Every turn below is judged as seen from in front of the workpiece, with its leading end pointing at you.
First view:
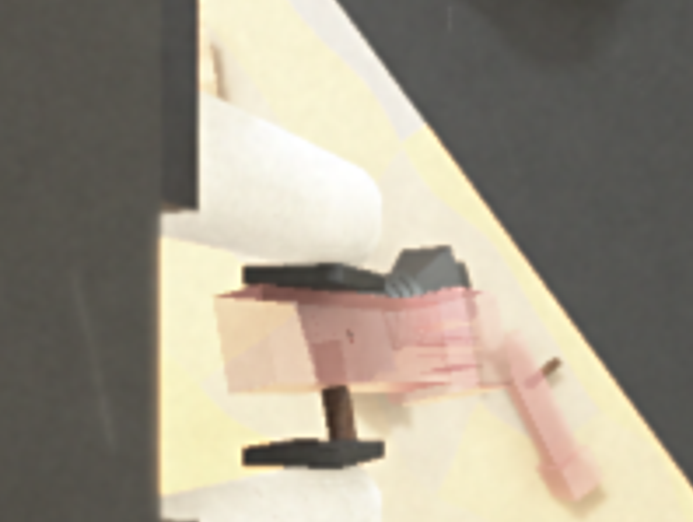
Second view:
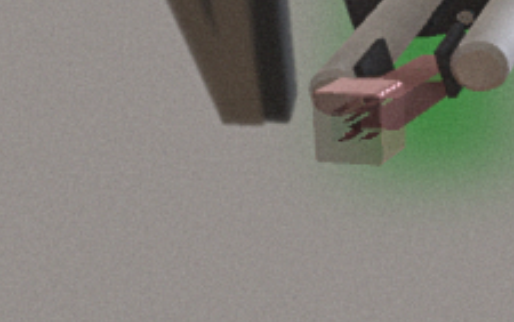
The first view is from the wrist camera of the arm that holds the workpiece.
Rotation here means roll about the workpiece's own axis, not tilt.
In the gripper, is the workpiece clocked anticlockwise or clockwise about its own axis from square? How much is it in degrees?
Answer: Clockwise, 11.6°
